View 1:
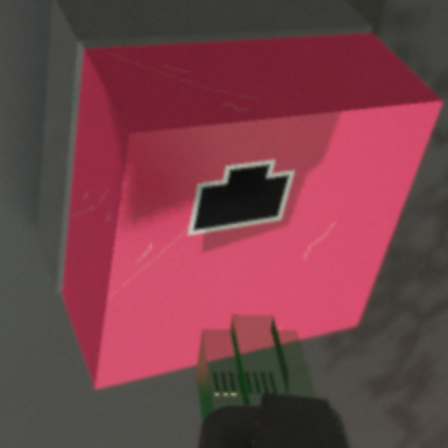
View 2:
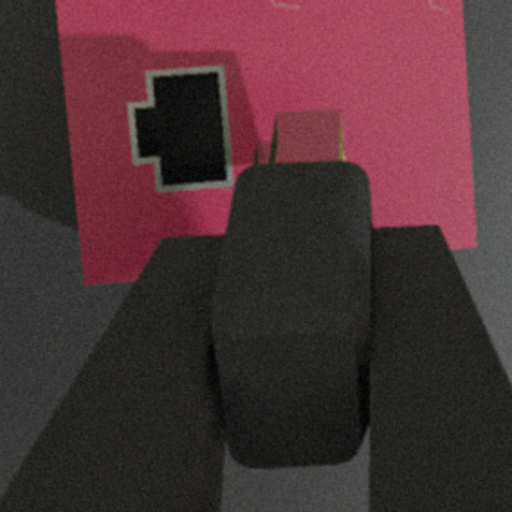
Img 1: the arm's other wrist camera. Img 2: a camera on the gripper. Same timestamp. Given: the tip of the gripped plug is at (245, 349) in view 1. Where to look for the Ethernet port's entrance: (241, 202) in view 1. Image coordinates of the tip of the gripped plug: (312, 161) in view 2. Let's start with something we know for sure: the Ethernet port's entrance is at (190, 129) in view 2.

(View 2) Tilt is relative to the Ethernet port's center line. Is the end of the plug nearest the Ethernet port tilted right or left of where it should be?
right

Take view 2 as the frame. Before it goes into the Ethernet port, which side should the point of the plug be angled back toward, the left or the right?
It should be angled back toward the left.

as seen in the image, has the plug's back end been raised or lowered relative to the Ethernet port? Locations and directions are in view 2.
it's been lowered.

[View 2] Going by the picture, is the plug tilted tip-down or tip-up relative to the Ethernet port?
tip-up

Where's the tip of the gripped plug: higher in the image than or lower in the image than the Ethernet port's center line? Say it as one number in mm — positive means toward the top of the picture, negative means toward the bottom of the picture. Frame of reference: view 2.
-2

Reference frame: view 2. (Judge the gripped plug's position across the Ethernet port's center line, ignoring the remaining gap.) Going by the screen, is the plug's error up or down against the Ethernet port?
The error is down on the screen.

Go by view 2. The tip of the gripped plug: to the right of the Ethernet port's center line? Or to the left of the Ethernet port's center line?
right

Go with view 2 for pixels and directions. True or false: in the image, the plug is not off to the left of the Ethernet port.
True

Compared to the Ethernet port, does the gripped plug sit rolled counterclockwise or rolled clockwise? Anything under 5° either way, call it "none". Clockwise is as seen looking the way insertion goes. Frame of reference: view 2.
none
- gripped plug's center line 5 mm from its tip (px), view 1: (252, 378)
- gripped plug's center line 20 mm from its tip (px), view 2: (304, 256)
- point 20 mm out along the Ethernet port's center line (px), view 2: (192, 151)
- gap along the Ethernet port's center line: 13 mm
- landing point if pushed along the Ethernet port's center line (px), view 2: (302, 145)
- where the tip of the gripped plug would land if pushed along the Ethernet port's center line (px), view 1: (205, 274)
